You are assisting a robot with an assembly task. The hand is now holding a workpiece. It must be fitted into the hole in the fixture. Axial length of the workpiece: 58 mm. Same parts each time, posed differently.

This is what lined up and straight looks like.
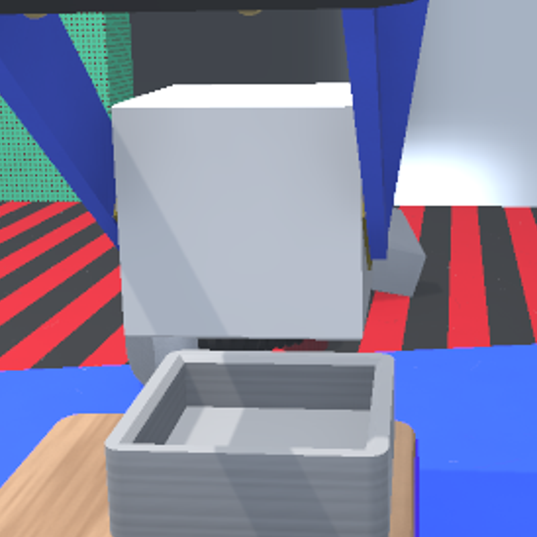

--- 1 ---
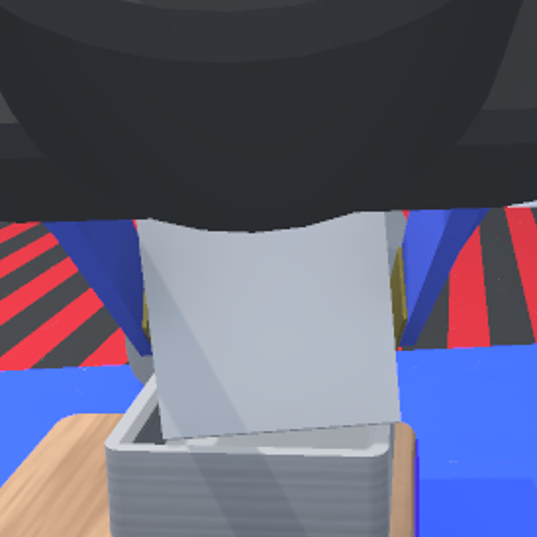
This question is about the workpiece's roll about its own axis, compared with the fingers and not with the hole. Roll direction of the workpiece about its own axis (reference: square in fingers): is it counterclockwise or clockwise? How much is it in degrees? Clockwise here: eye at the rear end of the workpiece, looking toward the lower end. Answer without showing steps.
4 deg clockwise

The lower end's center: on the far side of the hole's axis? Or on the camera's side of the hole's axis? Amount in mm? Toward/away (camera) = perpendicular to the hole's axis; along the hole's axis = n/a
3 mm to the camera's side

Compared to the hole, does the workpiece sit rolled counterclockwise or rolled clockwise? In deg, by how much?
4 deg counterclockwise

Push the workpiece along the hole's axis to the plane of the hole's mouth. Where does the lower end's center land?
[289, 398]

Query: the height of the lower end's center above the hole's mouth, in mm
3

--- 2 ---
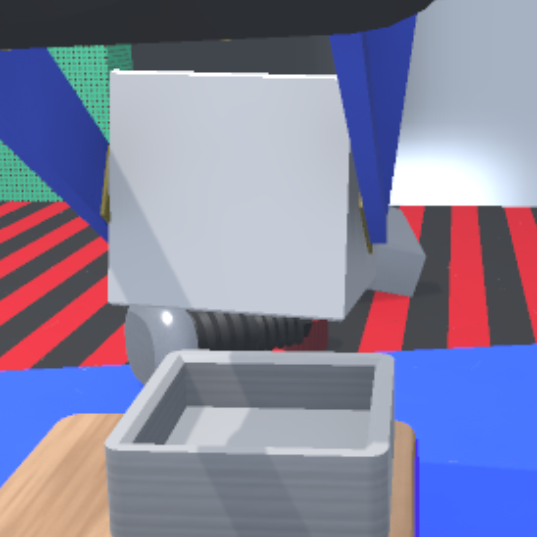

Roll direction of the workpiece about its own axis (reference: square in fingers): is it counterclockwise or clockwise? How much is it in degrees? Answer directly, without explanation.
5 deg clockwise

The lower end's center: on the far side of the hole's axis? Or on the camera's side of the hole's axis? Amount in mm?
2 mm to the camera's side

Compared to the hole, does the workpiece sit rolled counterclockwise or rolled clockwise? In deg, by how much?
5 deg clockwise

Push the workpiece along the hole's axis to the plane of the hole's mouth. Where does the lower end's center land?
[257, 399]

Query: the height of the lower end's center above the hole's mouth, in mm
31
